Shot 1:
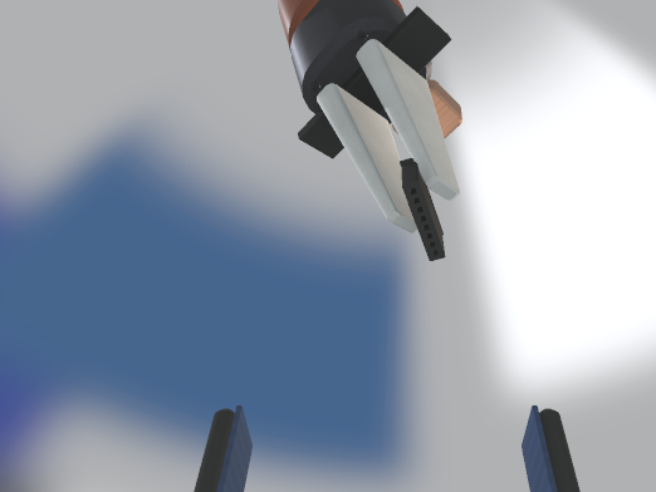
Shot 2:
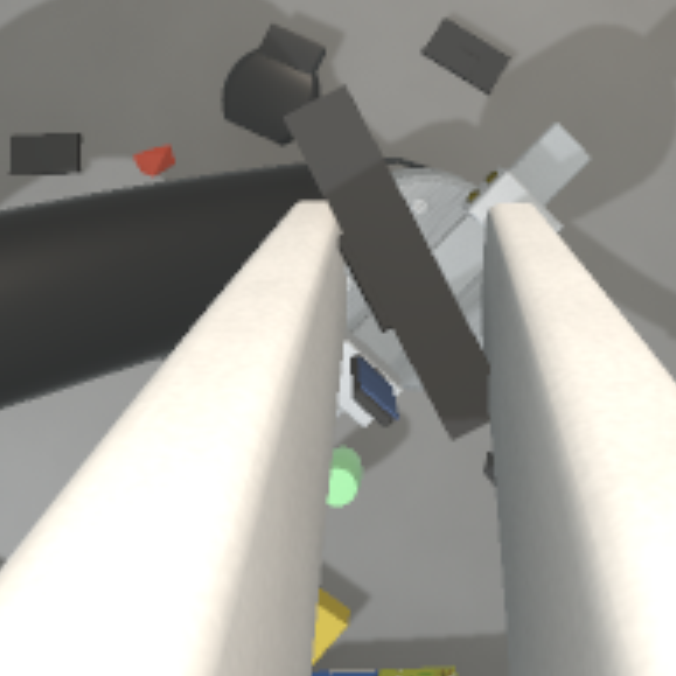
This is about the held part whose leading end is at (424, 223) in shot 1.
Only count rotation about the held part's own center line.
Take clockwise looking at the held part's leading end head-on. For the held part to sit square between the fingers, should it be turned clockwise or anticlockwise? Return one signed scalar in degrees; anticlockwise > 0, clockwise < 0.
28
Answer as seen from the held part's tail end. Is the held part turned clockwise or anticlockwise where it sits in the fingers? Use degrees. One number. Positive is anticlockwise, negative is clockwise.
28
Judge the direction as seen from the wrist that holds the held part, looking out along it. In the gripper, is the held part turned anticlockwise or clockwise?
Anticlockwise
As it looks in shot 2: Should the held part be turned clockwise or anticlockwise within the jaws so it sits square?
Clockwise
